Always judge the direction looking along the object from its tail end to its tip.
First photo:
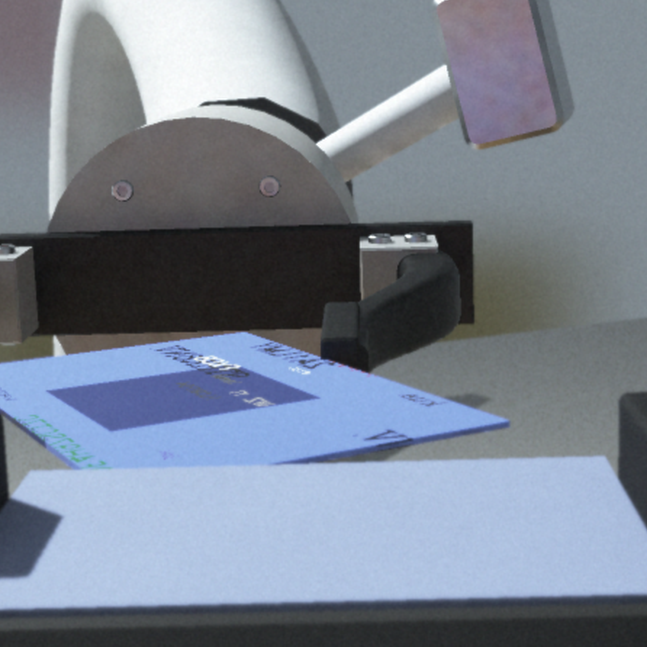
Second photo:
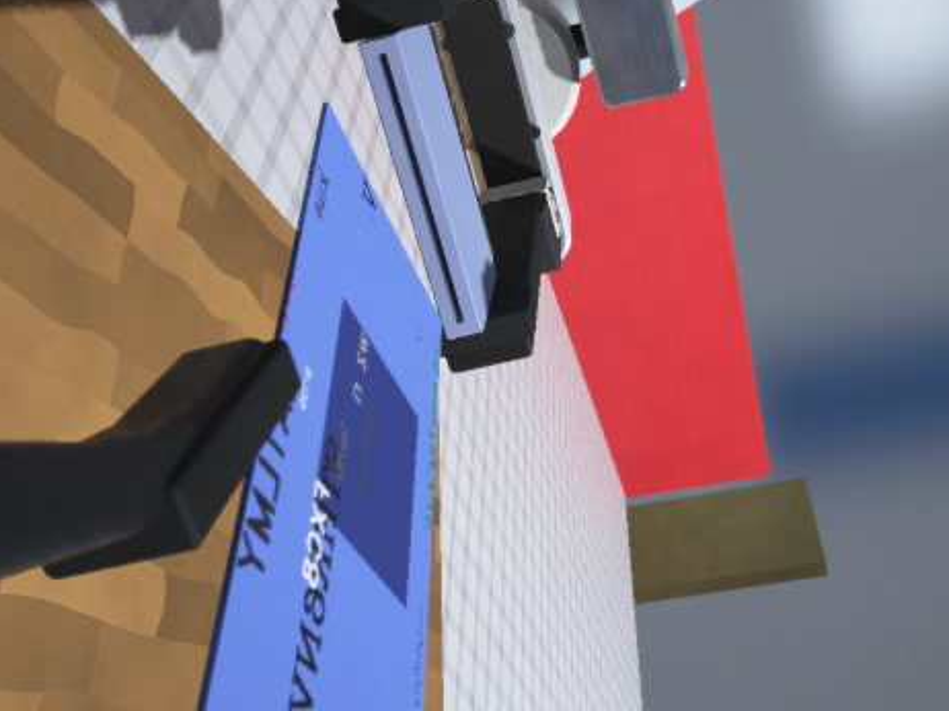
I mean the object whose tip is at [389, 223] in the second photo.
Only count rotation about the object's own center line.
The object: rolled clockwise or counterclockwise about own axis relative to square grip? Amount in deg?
clockwise, 1°
